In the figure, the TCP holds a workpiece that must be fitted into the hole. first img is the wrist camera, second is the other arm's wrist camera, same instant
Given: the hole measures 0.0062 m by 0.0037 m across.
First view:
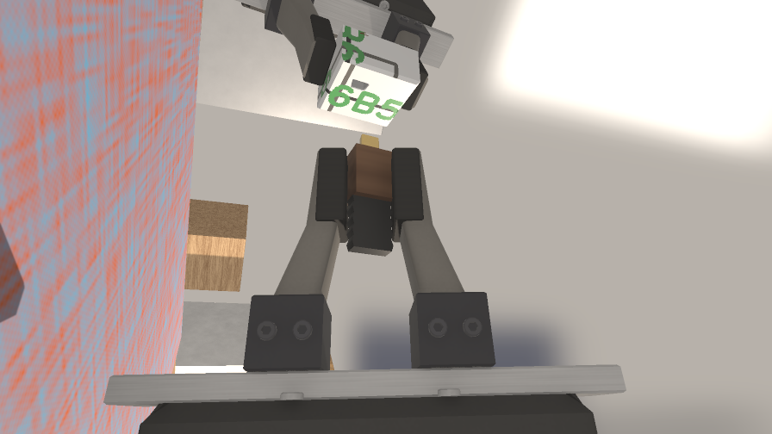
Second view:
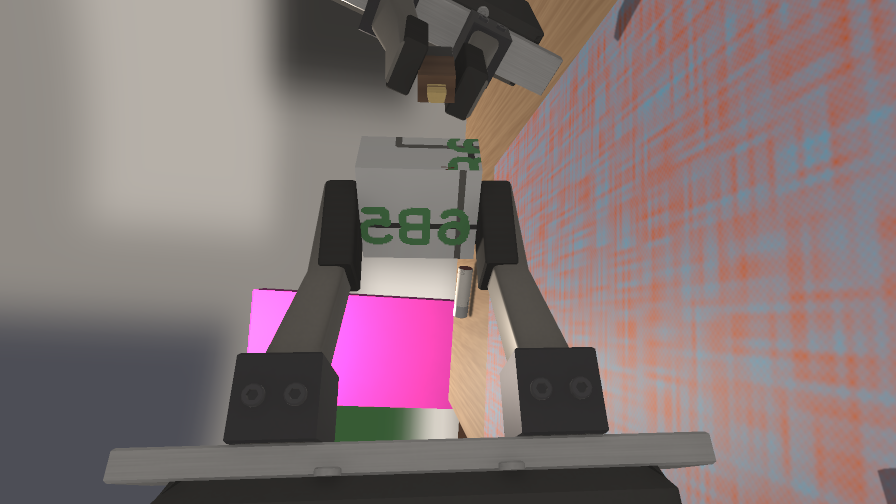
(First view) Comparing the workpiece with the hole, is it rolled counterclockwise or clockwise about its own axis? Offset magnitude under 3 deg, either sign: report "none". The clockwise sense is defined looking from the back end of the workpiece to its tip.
none
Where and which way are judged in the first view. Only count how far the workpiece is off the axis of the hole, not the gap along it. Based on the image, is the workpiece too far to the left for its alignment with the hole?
No
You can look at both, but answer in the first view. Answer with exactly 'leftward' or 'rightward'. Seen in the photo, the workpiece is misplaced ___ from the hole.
rightward
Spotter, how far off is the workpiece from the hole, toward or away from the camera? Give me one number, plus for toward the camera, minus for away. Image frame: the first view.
+6.4 mm
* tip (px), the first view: x=368, y=138
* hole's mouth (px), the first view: x=359, y=85
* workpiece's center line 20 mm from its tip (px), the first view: x=369, y=194
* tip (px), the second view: x=436, y=97
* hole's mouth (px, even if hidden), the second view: x=438, y=167
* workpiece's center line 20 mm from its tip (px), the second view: x=435, y=72
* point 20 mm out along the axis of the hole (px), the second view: x=437, y=131
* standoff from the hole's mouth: 28.0 mm
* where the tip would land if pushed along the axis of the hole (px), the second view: x=437, y=144
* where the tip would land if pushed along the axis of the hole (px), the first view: x=368, y=72
